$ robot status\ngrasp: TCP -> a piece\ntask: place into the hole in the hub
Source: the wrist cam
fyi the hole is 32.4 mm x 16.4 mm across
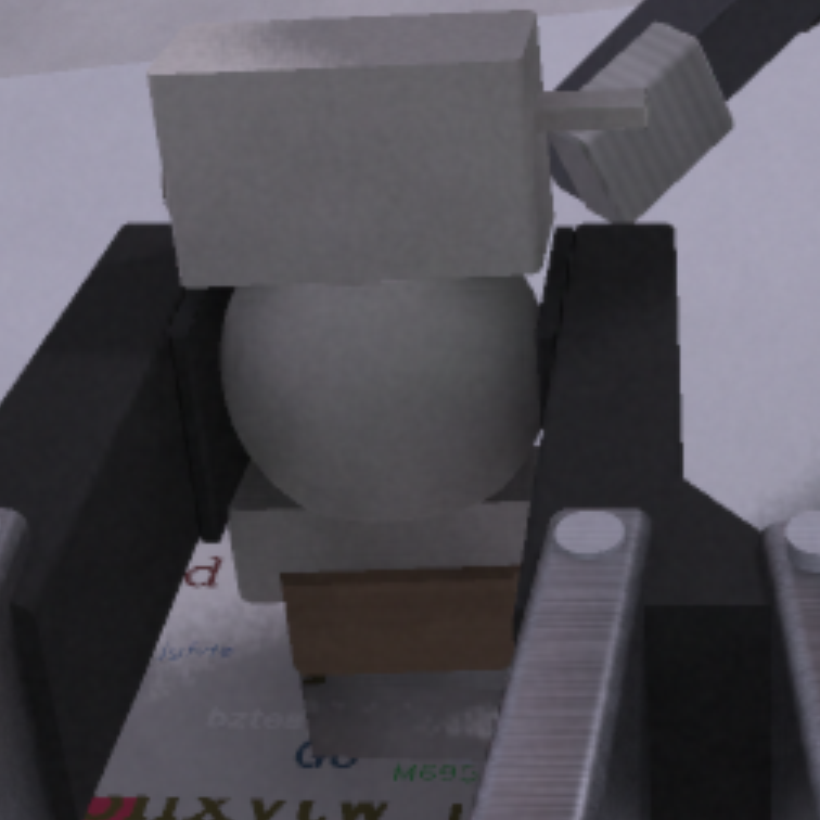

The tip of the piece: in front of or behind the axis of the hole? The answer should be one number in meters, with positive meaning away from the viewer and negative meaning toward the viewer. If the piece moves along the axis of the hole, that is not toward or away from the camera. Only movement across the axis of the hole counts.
+0.001
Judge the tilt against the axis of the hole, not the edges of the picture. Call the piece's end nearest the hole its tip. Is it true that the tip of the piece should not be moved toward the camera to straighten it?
Yes
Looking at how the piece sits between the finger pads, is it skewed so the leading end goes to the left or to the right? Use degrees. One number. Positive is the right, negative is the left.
+2
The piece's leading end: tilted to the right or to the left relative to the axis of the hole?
right
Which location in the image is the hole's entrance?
(452, 695)
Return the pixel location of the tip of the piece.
(420, 629)
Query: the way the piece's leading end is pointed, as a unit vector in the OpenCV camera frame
[0.05, 0.93, 0.37]
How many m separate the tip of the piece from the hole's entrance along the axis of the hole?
0.007 m
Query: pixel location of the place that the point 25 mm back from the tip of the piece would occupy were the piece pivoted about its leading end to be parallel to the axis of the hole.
(408, 394)
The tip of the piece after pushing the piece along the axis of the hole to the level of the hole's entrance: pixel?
(423, 691)
